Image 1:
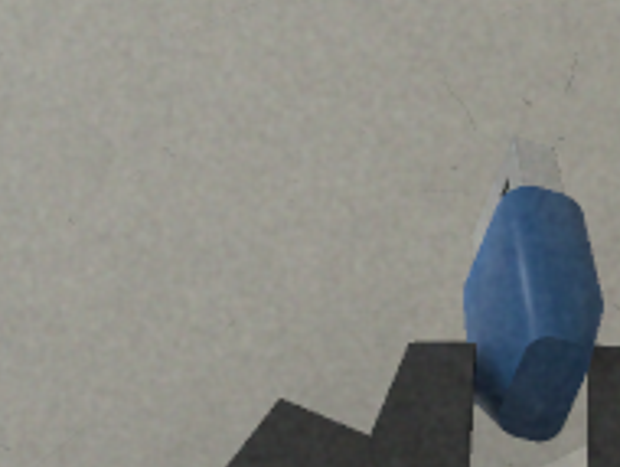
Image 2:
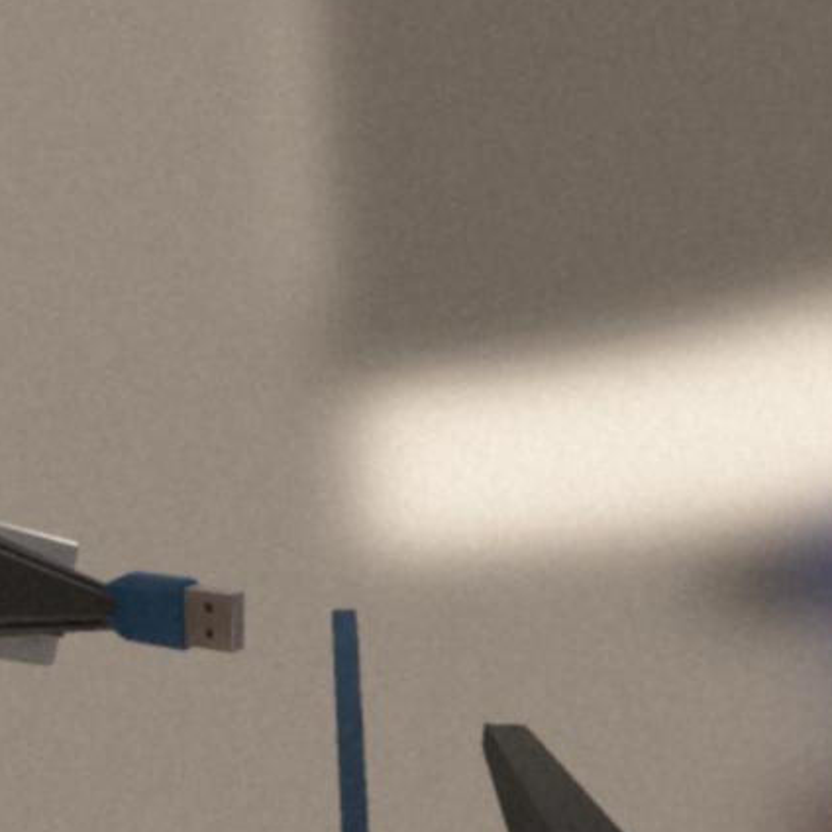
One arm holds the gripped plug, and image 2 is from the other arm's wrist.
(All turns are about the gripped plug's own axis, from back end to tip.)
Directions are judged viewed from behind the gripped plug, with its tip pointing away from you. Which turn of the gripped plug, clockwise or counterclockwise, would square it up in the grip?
counterclockwise
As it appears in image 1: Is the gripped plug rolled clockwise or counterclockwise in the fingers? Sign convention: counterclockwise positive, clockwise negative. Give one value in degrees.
-19
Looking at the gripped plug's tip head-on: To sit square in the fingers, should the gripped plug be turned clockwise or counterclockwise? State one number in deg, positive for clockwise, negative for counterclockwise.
19
